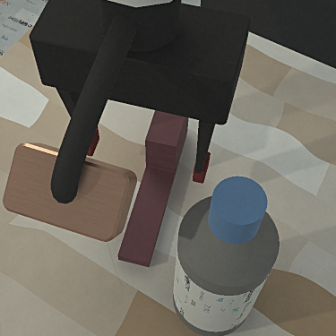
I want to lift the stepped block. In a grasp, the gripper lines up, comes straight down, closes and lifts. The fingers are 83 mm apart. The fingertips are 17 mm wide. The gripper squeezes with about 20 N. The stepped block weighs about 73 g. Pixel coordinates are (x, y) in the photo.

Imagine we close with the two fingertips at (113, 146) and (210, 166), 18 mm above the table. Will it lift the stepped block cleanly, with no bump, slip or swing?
Yes
